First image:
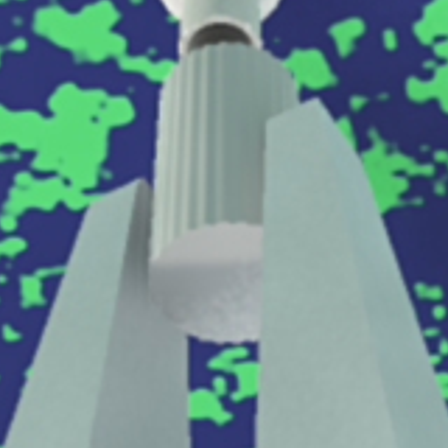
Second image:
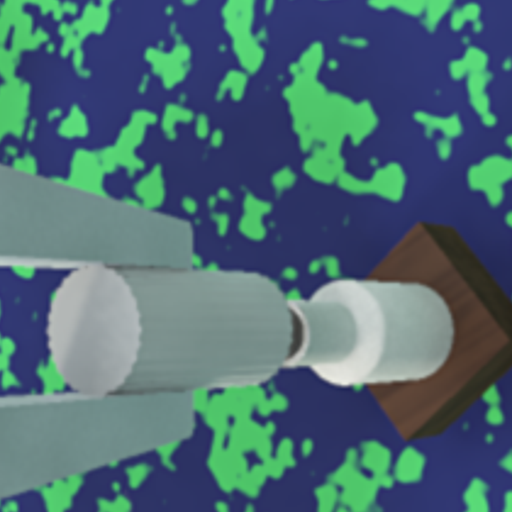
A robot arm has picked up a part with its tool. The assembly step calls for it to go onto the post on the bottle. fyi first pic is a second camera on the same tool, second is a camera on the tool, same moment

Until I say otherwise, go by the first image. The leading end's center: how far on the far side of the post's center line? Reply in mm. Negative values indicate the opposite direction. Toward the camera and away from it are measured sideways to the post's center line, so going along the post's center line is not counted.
0.5

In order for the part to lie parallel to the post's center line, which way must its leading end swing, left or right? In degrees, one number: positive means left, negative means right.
0

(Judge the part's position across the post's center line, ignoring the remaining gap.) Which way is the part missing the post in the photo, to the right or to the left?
It's missing it to the right.
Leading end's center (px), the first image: (229, 98)
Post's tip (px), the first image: (220, 50)
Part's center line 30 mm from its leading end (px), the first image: (230, 278)
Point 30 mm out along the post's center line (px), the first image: (219, 210)
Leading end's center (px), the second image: (248, 329)
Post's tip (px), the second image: (282, 333)
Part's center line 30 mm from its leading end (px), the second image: (98, 330)
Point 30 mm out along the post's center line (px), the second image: (146, 335)
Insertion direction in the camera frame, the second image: [0.51, 0.01, 0.86]
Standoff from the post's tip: 9.5 mm
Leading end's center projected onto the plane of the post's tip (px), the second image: (287, 328)
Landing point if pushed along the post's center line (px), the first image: (229, 53)

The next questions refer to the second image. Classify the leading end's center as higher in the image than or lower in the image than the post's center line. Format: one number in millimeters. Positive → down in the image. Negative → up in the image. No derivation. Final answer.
-0.8

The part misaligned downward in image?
No
